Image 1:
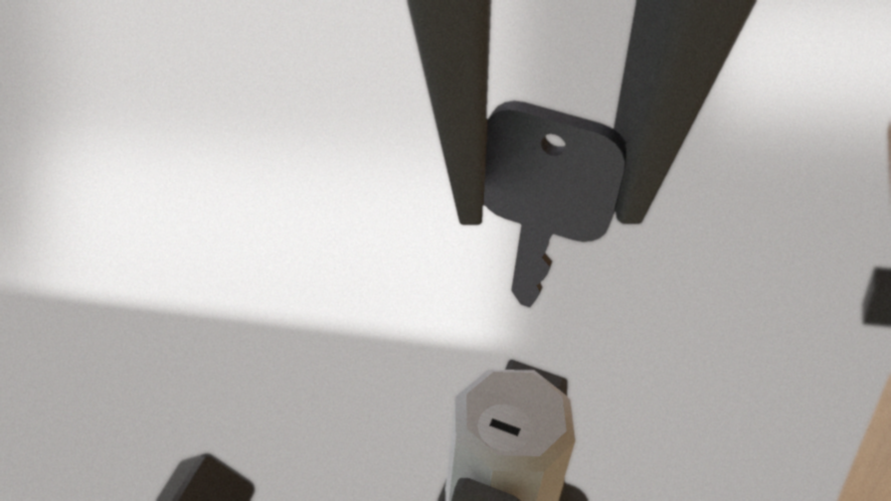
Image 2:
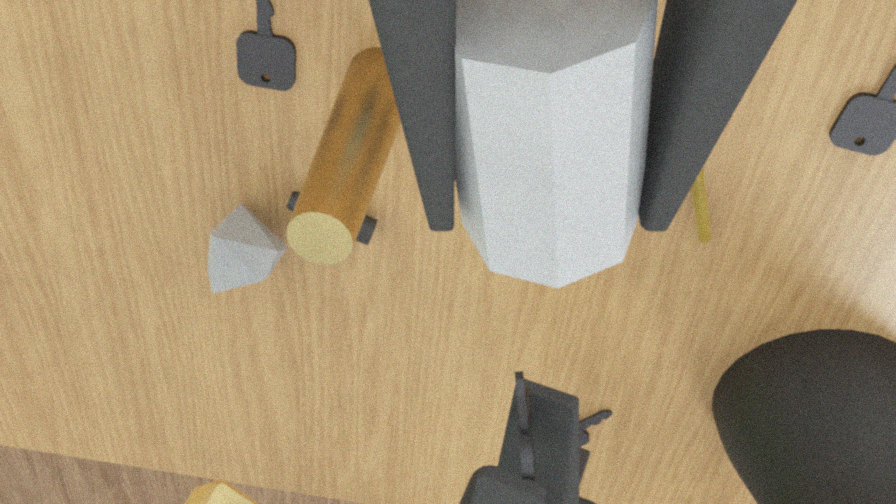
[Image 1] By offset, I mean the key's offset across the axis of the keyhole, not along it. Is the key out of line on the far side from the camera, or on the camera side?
On the camera side, 3 mm.

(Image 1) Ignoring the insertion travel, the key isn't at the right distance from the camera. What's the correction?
Move it farther from the camera.

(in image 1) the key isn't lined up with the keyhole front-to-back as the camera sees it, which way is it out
forward, toward the camera

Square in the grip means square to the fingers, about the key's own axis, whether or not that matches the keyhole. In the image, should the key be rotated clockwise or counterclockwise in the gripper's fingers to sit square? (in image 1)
counterclockwise

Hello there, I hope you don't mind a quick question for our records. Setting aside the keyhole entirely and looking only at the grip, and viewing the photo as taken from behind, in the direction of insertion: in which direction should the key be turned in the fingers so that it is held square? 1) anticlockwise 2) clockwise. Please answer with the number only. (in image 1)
1

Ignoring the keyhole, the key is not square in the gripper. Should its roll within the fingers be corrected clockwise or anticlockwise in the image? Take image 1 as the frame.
Anticlockwise
